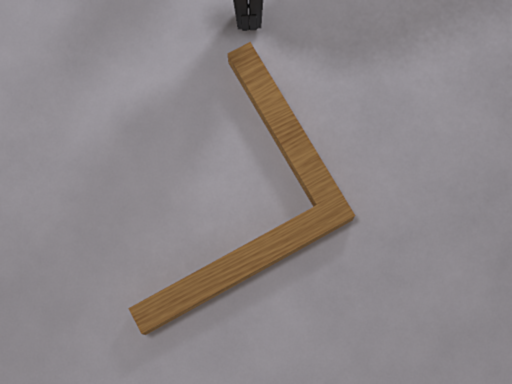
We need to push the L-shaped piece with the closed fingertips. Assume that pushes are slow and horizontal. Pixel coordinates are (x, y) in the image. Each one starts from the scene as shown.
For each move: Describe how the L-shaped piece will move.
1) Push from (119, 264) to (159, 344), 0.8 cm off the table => It slides, and turns counterclockwise by about 15° (seen from above).
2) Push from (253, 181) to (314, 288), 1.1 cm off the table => It slides along with almost no turn.
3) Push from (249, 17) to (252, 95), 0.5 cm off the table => It slides along with almost no turn.
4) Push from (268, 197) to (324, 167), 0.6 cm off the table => It slides along with almost no turn.
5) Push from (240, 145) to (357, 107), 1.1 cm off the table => It slides, and turns clockwise by about 30° (seen from above).
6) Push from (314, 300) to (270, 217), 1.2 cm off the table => It slides along with almost no turn.
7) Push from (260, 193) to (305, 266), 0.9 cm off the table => It slides along with almost no turn.
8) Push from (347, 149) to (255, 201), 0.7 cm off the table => It slides along with almost no turn.
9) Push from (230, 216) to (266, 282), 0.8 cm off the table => It slides, and turns counterclockwise by about 10° (seen from above).
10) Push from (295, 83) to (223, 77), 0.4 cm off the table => It slides, and turns counterclockwise by about 20° (seen from above).
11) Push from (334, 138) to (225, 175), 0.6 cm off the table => It slides, and turns counterclockwise by about 20° (seen from above).
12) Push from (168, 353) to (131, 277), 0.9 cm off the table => It slides, and turns clockwise by about 20° (seen from above).
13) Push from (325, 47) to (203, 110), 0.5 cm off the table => It slides, and turns counterclockwise by about 30° (seen from above).
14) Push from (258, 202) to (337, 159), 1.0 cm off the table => It slides along with almost no turn.
